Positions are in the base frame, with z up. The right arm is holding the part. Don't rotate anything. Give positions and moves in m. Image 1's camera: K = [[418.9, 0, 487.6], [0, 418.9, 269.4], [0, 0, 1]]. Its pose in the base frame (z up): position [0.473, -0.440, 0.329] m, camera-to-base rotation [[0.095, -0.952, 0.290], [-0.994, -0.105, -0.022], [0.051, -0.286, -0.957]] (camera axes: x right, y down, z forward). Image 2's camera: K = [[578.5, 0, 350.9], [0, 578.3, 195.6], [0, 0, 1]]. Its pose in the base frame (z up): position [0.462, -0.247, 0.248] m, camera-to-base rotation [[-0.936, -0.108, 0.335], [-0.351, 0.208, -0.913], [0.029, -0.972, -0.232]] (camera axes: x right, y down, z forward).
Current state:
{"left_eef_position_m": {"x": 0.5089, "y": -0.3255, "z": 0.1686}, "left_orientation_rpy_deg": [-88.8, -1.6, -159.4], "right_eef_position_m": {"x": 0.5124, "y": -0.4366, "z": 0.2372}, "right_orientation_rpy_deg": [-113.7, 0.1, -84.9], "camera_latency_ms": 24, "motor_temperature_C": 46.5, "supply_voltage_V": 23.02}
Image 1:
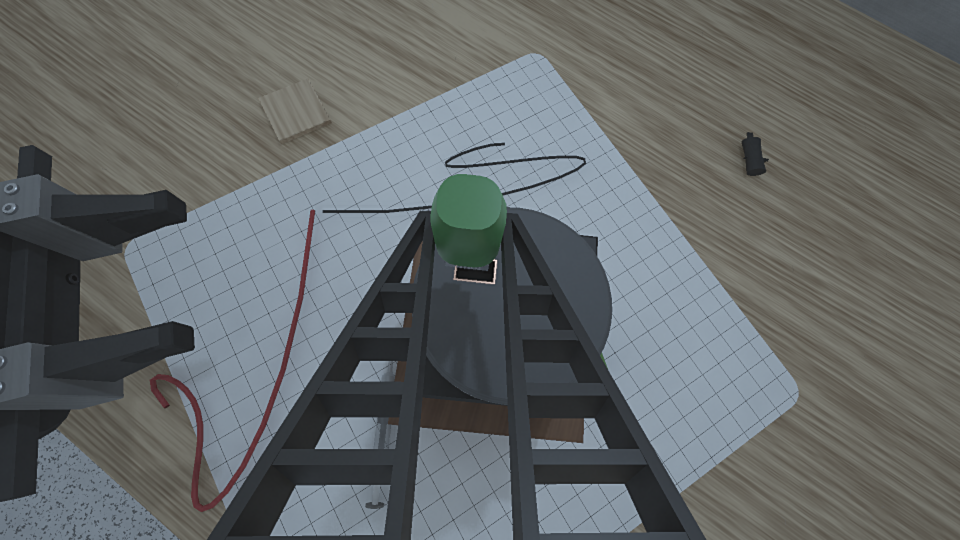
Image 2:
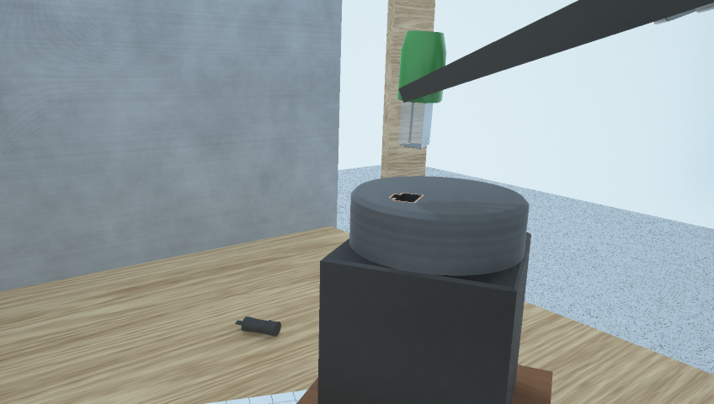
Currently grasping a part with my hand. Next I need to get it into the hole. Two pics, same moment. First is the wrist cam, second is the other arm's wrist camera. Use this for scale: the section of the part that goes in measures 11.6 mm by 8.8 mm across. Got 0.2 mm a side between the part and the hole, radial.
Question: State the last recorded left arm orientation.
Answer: [-88.8, -1.6, -159.4]
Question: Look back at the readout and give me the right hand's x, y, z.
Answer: {"x": 0.5124, "y": -0.4366, "z": 0.2372}
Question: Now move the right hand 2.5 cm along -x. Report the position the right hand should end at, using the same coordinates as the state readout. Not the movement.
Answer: {"x": 0.4874, "y": -0.4366, "z": 0.2372}
